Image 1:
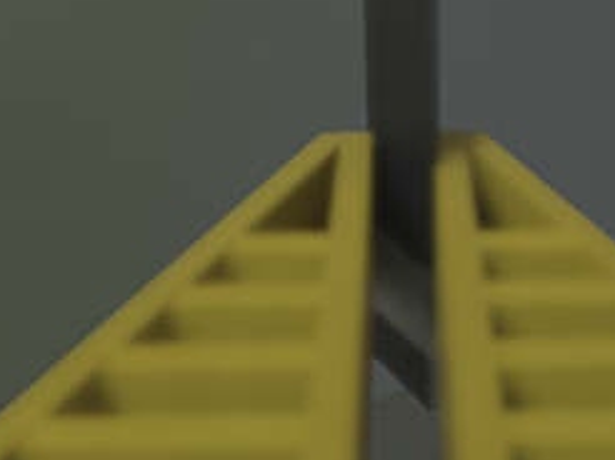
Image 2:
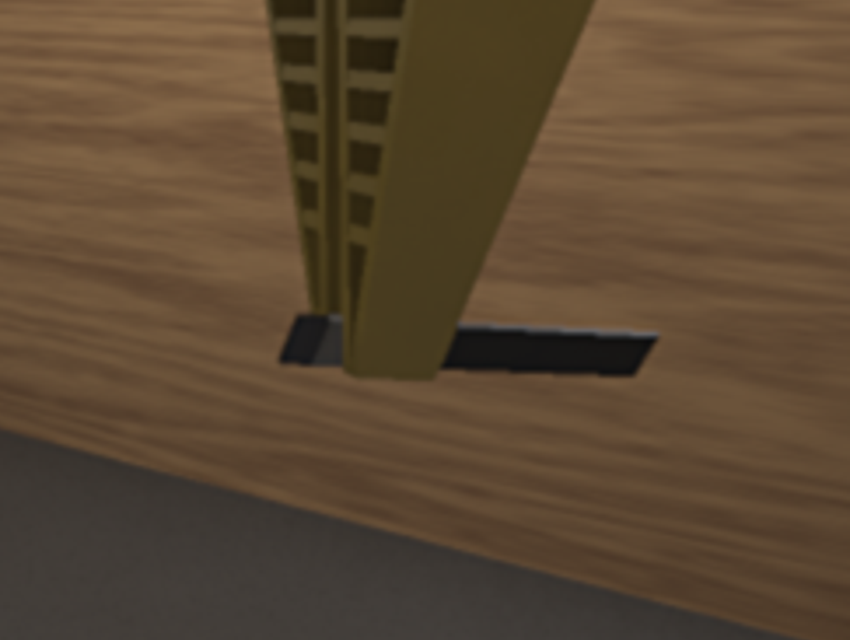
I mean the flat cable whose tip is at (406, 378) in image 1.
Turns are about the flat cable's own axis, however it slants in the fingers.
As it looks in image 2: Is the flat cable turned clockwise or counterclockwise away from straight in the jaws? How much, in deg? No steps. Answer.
32 deg clockwise
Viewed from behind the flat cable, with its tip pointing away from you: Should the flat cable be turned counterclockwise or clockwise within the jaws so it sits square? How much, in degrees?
32 deg clockwise
